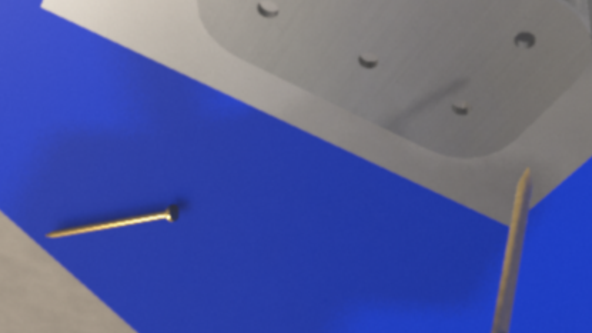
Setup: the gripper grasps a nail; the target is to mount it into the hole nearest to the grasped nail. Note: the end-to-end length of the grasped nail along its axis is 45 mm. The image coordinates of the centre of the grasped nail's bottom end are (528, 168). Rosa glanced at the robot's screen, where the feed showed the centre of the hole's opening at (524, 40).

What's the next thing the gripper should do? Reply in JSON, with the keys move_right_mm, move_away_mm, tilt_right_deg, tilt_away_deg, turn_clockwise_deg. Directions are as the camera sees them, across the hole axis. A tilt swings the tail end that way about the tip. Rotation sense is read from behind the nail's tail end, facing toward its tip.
{"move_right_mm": -0.1, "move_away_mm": 1.4, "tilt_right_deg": 9, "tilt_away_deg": -2, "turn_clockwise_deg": 0}
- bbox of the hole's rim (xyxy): [513, 31, 536, 48]
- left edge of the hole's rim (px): (513, 40)
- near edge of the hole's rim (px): (524, 31)
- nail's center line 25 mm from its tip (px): (502, 318)
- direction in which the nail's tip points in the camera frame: [0.22, -0.63, 0.74]
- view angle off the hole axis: 40°
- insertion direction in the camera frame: [0.08, -0.61, 0.79]
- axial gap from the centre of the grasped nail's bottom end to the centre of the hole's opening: 32.3 mm
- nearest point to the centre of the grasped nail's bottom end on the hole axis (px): (527, 174)
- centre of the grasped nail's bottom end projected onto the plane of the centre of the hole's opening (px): (525, 34)
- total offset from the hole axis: 1.4 mm
